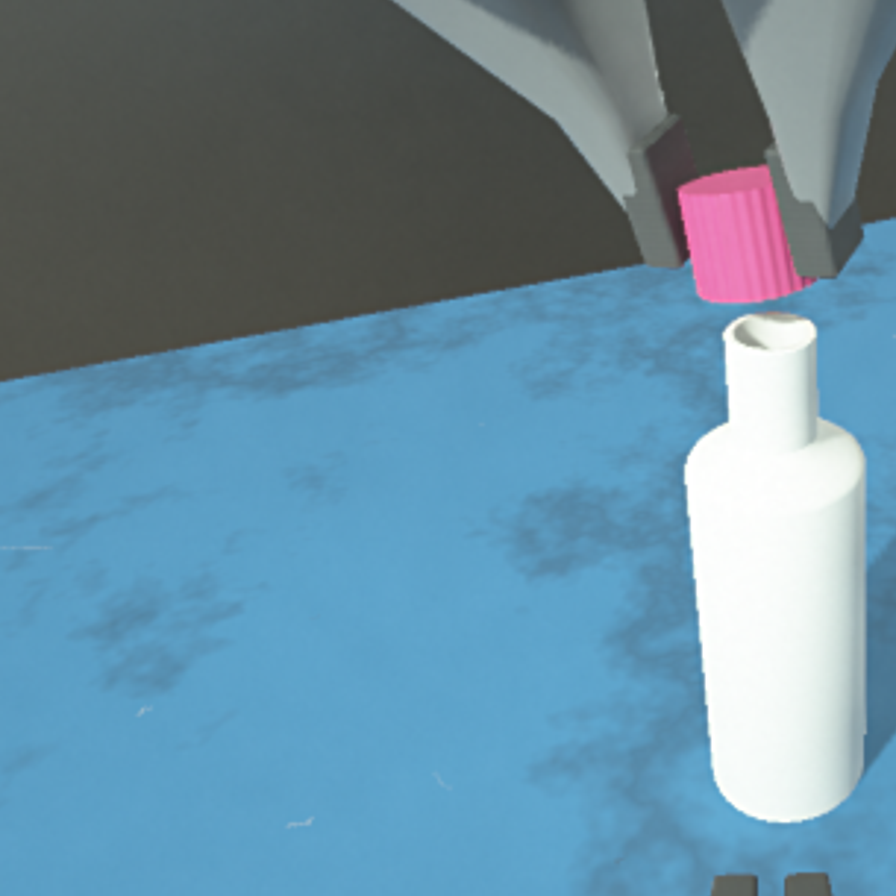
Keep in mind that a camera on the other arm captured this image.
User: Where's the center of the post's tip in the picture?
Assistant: (770, 331)
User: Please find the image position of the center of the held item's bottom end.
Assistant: (760, 282)
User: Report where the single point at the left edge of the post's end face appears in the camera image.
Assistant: (724, 333)
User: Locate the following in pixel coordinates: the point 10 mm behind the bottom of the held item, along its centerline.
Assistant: (749, 221)
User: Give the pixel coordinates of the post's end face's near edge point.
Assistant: (771, 352)
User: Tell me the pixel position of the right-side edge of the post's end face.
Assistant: (815, 329)
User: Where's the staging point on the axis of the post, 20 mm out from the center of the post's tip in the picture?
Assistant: (765, 214)
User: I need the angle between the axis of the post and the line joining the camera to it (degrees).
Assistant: 63
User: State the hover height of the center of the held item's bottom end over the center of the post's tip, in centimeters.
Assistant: 0.79
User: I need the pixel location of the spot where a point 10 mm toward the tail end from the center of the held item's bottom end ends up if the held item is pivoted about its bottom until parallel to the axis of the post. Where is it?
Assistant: (757, 223)
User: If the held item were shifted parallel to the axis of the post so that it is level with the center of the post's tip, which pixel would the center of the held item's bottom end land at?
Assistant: (762, 326)
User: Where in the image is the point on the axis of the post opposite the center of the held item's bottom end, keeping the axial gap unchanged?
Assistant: (768, 286)
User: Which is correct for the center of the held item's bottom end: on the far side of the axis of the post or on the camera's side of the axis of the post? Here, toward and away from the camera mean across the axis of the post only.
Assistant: far side
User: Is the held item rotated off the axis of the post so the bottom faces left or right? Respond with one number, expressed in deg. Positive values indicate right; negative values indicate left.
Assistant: 7
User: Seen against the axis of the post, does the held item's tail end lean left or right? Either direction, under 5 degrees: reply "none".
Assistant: left
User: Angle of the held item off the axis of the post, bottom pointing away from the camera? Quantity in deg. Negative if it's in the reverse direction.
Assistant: -9
